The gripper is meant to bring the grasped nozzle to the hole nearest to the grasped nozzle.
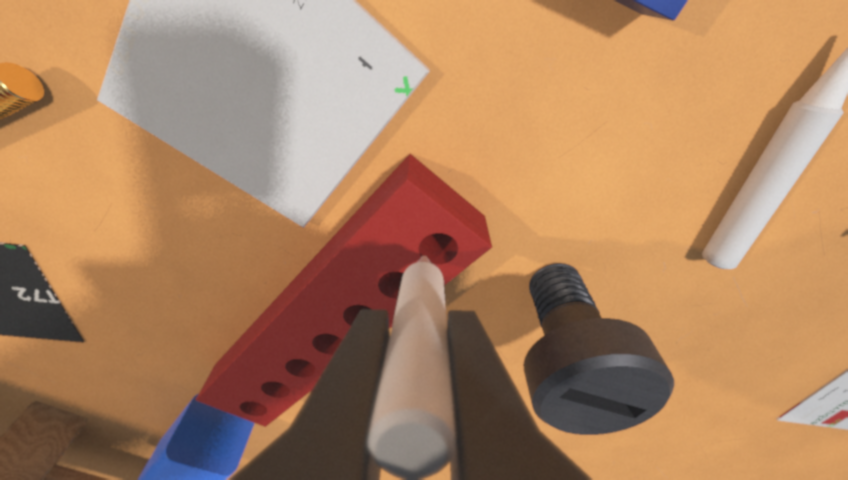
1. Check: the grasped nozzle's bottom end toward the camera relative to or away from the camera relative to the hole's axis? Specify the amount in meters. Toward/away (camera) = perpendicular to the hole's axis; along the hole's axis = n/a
Away, 0.0022 m
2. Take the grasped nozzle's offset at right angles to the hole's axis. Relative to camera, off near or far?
Far
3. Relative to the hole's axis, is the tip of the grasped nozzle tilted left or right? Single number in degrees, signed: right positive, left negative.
0
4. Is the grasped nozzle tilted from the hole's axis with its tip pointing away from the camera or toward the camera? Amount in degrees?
Away, 20 degrees
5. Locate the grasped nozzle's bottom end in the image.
(424, 258)
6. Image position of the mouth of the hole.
(438, 249)
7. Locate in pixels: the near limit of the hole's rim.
(438, 232)
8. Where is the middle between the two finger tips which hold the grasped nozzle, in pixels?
(418, 333)
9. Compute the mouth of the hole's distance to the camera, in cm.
11.1 cm
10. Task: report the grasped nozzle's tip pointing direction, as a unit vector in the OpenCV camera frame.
[0.02, -0.27, 0.96]
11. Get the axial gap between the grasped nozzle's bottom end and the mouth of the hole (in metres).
0.0017 m
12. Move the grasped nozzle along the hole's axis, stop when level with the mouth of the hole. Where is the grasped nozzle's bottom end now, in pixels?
(424, 255)
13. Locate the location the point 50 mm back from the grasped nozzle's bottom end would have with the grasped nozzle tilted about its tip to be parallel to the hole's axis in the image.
(422, 423)
